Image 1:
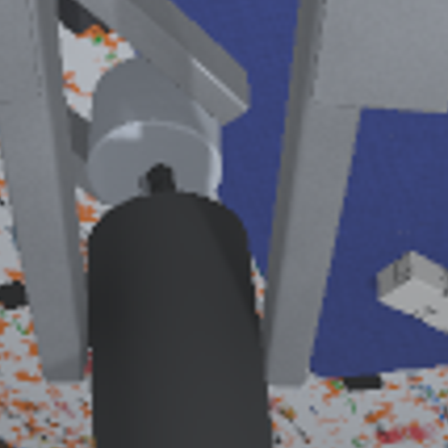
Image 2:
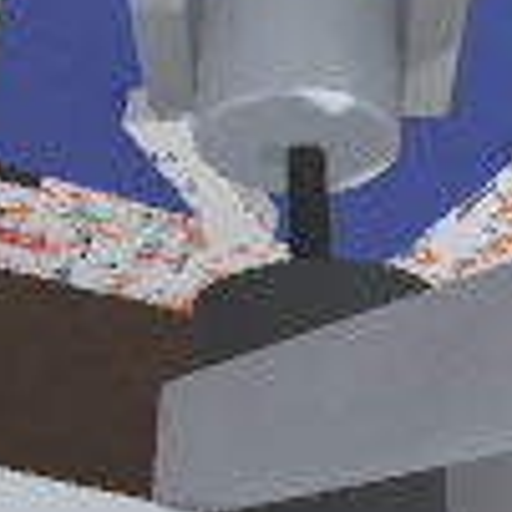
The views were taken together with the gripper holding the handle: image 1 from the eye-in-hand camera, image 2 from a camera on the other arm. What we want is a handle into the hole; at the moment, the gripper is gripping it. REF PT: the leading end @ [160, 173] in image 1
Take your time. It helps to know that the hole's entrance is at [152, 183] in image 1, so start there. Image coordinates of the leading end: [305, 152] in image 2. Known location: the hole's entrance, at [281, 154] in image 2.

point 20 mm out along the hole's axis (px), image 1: [151, 248]
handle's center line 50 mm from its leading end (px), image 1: [176, 353]
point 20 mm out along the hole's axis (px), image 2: [278, 281]
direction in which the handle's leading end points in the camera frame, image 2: [-0.03, -0.93, 0.37]
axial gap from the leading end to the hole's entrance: 0 mm
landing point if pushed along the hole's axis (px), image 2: [305, 150]
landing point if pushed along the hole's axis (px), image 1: [160, 172]
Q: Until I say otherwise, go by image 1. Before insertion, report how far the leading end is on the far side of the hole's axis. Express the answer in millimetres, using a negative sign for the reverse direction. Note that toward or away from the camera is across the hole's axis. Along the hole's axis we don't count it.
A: -3
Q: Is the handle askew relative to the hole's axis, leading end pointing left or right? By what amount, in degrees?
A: left, 3°
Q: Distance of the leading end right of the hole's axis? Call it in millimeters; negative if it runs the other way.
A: +2
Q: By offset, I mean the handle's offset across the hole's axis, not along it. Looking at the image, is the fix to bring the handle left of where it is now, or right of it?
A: The fix is to bring it left.
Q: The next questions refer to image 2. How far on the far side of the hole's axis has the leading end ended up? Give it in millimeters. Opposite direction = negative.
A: -1
